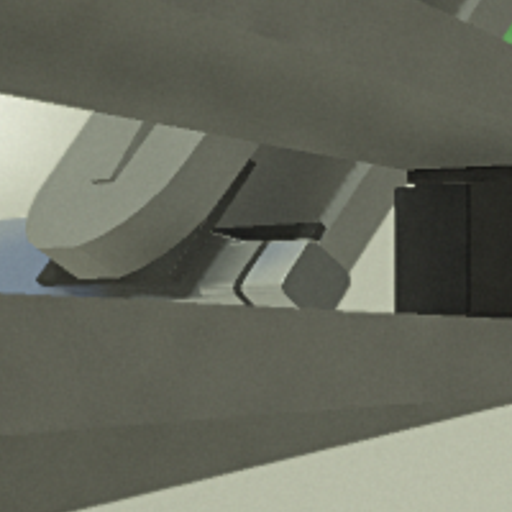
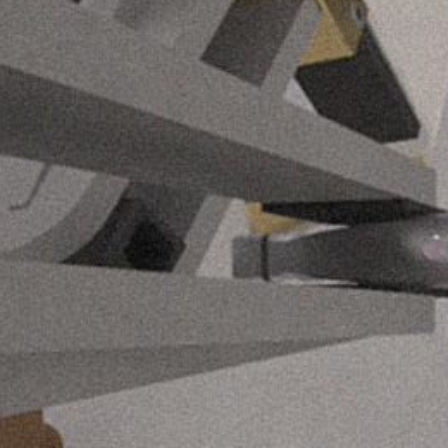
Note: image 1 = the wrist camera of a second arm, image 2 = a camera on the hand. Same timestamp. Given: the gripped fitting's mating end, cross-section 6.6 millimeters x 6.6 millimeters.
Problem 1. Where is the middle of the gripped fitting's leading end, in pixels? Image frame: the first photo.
(317, 283)
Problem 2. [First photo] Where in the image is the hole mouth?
(438, 255)
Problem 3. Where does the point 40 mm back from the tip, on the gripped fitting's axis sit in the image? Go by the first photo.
(46, 291)
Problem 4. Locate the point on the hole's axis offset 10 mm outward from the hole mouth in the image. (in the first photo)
(357, 258)
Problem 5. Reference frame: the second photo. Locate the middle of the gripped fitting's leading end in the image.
(247, 259)
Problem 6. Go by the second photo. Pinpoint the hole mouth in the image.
(150, 250)
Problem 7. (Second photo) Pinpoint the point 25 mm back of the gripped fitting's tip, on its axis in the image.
(404, 254)
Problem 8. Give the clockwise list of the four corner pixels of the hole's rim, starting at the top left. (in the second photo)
(145, 214), (177, 246), (155, 285), (121, 254)
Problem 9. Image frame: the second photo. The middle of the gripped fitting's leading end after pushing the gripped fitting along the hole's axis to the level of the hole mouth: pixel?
(159, 260)
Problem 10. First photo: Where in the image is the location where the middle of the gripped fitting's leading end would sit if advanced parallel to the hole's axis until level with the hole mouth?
(439, 279)
